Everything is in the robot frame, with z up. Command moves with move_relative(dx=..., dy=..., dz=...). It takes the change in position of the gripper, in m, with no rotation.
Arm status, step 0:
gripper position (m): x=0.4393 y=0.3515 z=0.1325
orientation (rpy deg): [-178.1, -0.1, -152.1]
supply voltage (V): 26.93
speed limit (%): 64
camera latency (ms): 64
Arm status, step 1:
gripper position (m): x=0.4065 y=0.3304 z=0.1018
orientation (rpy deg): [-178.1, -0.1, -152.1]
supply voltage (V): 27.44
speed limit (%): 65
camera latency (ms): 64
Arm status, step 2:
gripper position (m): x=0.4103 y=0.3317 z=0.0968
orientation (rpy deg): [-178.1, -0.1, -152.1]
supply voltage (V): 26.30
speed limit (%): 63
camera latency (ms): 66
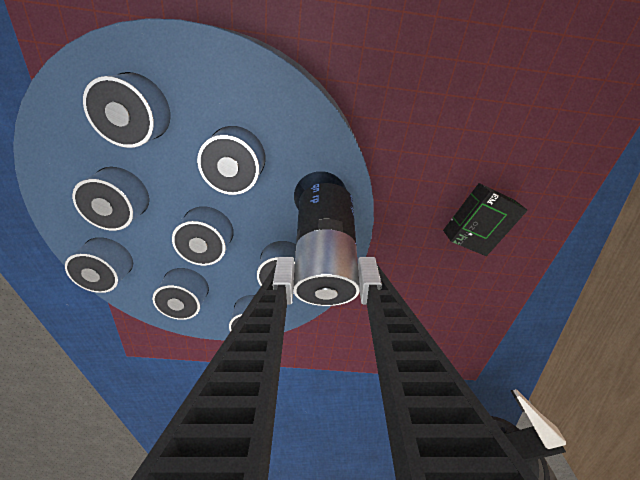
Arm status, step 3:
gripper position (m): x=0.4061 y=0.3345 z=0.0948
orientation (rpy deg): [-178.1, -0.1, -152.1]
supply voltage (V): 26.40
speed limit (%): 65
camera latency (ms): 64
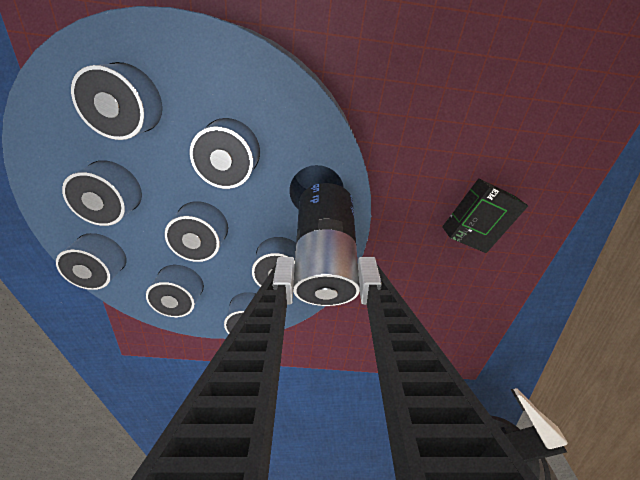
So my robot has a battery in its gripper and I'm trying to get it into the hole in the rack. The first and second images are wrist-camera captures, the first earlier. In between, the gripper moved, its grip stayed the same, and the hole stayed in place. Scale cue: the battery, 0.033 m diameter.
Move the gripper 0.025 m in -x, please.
move_relative(dx=-0.0250, dy=0.0000, dz=0.0000)
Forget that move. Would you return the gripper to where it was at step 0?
move_relative(dx=0.0332, dy=0.0170, dz=0.0377)
